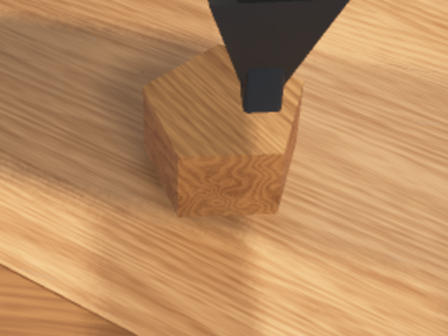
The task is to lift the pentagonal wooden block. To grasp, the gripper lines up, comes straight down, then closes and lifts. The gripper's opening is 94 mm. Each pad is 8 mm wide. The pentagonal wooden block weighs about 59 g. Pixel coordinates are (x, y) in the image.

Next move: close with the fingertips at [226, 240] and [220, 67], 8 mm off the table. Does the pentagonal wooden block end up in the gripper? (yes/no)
yes
